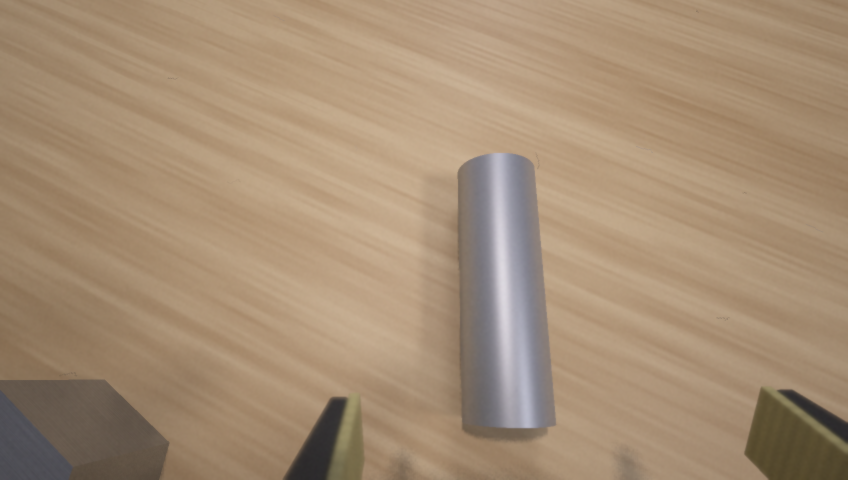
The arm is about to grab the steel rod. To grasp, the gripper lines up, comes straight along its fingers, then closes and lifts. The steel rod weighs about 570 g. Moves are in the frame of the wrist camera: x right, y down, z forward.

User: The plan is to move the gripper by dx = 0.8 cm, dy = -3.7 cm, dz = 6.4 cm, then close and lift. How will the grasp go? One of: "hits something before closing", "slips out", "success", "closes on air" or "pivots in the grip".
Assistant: closes on air
